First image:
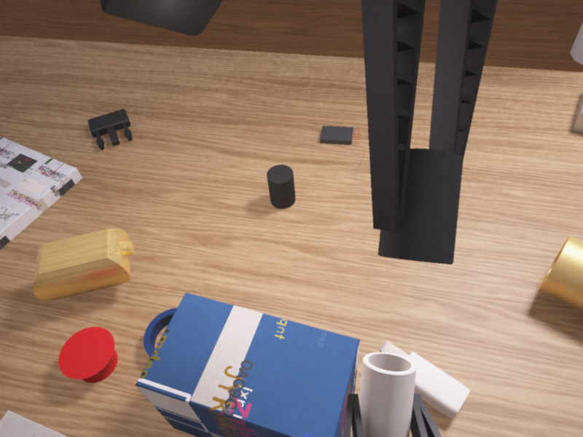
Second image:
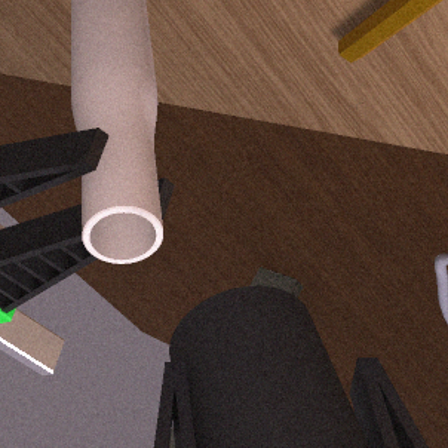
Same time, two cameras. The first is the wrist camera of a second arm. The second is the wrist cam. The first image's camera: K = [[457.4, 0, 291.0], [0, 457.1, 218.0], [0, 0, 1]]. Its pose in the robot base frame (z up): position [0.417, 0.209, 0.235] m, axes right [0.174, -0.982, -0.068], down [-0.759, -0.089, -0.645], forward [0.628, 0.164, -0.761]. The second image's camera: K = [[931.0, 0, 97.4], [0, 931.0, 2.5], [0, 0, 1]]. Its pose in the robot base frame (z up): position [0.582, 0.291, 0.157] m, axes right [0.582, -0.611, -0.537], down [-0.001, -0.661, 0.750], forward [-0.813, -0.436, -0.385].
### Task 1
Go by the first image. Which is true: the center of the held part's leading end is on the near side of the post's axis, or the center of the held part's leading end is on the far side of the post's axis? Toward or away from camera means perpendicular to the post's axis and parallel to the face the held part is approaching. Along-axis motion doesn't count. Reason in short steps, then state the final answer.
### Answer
The first image: leading end at [414, 259], post at [389, 362]
The second image: leading end at [240, 339], post at [122, 236]
Let g be the gap along the axis, d the offset away from the first image's camera, and s the offset to the right in the first image
s ≈ 3.6 mm
In the first image it looks 27.2 mm out along the axis: 0.93 g + 0.37 d - 0.01 s = 27.2
In the second image it looks 14.8 mm across the axis (right is positive): 0.87 d + 0.49 s = 14.8
Solving: g = 23.3 mm, d = 15.0 mm
Answer: far side
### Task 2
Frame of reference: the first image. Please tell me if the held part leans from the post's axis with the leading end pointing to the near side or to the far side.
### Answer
near side
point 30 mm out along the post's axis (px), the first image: [401, 241]
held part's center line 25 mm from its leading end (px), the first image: [423, 167]
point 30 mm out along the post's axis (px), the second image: [133, 409]
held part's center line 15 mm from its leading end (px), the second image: [275, 436]
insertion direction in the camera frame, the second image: [-0.02, -0.54, 0.84]
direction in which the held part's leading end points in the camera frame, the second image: [-0.14, -0.46, 0.87]
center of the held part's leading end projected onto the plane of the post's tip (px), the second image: [217, 212]
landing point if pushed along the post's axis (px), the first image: [406, 343]
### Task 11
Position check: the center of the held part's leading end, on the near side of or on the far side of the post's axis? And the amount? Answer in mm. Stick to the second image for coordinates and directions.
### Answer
near side, 3.1 mm
